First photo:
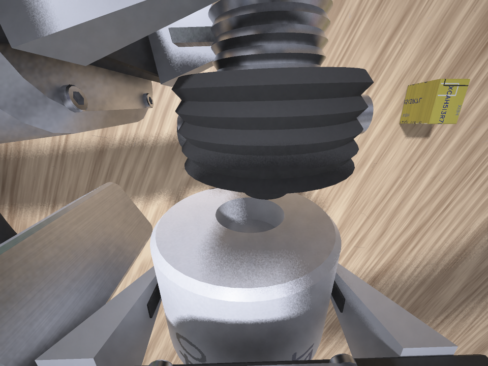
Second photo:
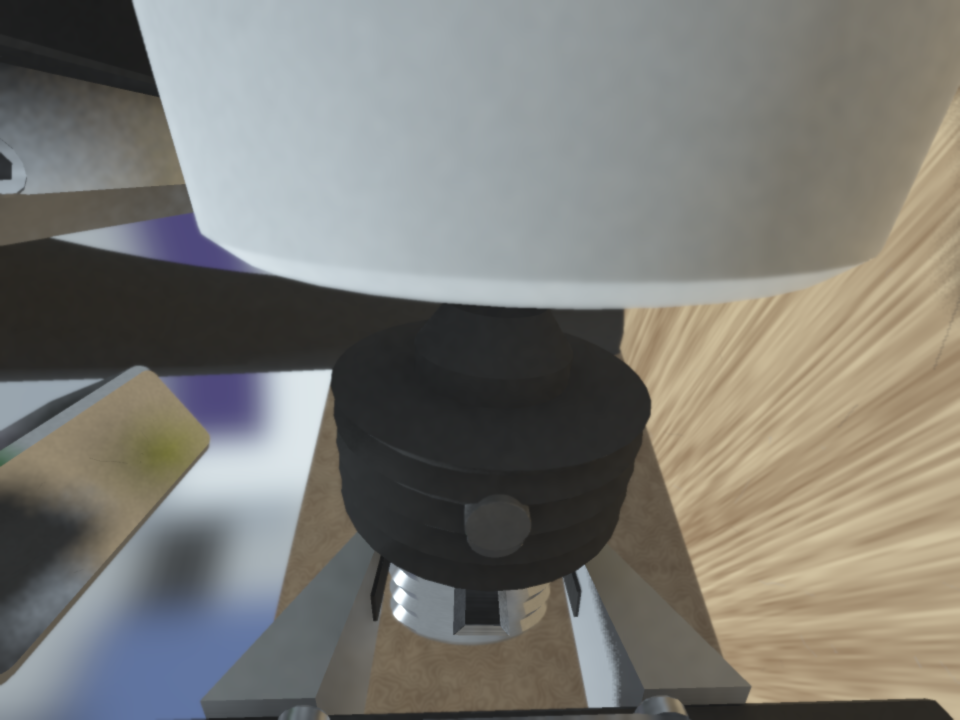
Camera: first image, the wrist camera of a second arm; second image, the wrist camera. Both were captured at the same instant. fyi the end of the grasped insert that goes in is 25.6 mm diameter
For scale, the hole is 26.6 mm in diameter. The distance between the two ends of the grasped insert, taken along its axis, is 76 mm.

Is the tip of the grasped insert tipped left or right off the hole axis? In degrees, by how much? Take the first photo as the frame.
right, 1.0°

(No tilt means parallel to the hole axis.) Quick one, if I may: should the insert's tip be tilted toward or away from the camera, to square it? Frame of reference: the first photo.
Toward

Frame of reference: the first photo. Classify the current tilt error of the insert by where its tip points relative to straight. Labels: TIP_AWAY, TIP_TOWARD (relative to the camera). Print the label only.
TIP_AWAY

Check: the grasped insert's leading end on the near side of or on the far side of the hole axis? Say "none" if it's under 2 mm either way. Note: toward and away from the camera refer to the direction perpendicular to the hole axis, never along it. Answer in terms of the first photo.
near side

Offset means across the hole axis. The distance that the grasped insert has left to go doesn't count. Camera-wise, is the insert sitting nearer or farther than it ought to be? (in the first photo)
nearer

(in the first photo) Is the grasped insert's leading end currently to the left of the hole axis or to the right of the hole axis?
right

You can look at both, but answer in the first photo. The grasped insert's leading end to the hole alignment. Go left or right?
left
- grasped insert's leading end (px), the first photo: (265, 188)
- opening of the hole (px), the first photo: (249, 212)
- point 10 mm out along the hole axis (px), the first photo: (249, 188)
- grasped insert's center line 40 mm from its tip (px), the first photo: (267, 51)
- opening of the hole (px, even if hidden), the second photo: (537, 225)
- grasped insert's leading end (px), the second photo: (497, 301)
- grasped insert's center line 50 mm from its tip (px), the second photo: (475, 531)
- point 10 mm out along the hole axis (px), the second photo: (531, 298)
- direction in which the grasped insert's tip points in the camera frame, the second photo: [0.07, -0.90, -0.42]
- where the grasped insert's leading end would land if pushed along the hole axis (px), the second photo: (500, 219)
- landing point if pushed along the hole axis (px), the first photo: (264, 218)
